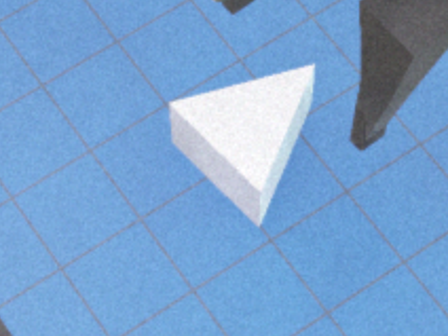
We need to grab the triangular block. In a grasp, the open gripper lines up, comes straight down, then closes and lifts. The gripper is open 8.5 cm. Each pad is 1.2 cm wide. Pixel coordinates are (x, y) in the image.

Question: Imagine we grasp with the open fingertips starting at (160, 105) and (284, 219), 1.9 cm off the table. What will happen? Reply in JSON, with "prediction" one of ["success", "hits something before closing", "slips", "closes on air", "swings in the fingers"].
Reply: {"prediction": "success"}
